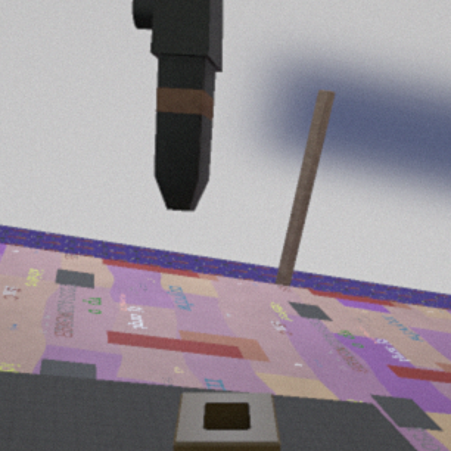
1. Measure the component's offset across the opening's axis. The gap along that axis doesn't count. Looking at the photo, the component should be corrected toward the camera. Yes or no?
Yes
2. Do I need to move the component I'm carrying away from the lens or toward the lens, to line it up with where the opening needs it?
I need to move it toward the lens.
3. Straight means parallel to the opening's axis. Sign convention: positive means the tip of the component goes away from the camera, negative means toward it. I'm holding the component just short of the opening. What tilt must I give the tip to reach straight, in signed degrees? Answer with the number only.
7
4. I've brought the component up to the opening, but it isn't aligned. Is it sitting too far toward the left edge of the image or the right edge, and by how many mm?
The left edge, 6 mm
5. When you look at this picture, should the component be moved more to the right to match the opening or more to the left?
right
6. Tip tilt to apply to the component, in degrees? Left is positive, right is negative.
-4°
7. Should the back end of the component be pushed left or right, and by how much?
Left, 4°
